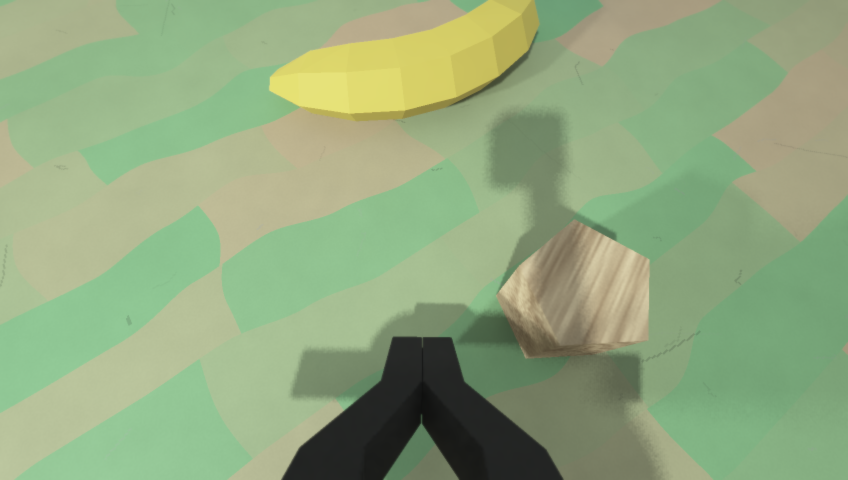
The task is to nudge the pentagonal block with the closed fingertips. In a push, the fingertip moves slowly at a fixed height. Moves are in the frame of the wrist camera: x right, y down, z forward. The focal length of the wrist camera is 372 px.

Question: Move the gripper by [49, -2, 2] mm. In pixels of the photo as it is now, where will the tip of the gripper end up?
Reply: [568, 350]

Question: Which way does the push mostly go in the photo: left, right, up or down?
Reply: right

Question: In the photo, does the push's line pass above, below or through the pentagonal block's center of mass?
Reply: Below it

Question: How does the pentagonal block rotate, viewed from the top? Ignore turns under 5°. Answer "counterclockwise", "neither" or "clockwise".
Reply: counterclockwise

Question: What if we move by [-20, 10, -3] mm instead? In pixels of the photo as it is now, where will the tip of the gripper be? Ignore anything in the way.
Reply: [360, 393]

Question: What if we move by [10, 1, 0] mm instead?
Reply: [451, 359]

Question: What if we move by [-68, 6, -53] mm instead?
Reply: [55, 478]

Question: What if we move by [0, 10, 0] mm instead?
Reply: [421, 389]

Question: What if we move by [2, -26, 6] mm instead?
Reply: [427, 276]
